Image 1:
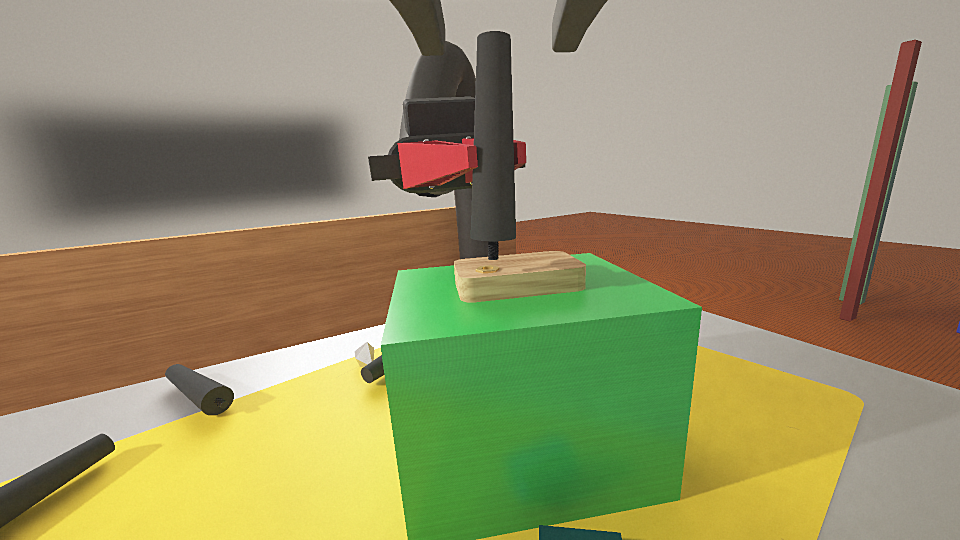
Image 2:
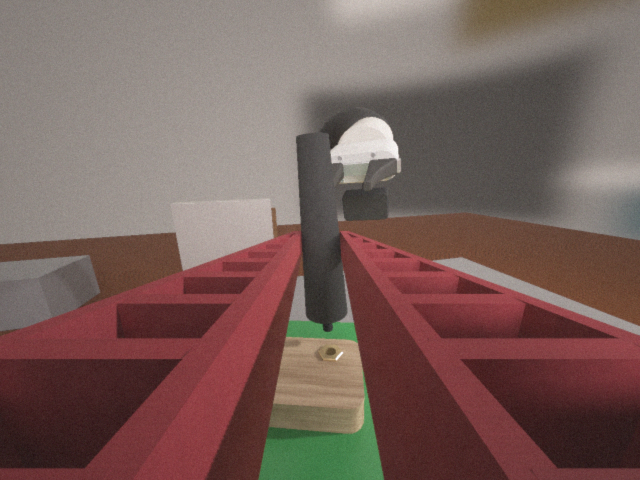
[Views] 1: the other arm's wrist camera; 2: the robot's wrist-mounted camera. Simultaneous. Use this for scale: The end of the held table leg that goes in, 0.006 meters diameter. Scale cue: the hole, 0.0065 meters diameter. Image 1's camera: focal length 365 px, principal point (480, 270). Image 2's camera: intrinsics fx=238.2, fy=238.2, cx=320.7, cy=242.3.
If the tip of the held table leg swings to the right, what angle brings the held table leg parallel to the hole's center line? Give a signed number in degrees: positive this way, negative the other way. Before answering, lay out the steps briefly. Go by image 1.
Tip at (493, 259)
50 mm back along its center line: (493, 161)
If it were straight, that would be at (488, 161)
The difference has a component of 4.9 px to the right
At about 2.01 px/mm, that's 4.9 / 2.01 = 2.4 mm
Its back end leans asin(2.4 / 50) = 3° that way, so its tip points to the left
Final answer: 3

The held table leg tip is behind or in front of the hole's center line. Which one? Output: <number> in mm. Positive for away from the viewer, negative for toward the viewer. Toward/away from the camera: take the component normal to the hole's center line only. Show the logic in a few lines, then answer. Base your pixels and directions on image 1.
Image 1: tip at (493, 259), hole at (487, 267)
Image 2: tip at (328, 329), hole at (330, 351)
Let g be the gap along the axis, d the offset away from image 1's camera, and s the offset to the right in image 1
s ≈ 3.5 mm
In image 1 it looks 4.6 mm out along the axis: 0.96 g + 0.26 d = 4.6
In image 2 it looks 11.7 mm out along the axis: 0.77 g - 0.62 d + 0.16 s = 11.7
Solving: g = 7.2 mm, d = -9.0 mm
Final answer: -9.0

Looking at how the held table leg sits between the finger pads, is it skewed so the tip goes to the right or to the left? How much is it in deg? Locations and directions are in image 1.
4° left
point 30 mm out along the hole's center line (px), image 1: (484, 214)
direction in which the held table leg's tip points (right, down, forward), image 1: [0.01, 0.97, 0.25]
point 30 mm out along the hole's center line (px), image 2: (329, 302)
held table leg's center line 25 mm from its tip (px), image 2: (324, 290)
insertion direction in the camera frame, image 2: [0.03, 0.97, 0.26]
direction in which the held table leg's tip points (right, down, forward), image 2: [0.08, 0.96, 0.26]
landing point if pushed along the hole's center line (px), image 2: (328, 339)
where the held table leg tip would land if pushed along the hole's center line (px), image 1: (493, 272)
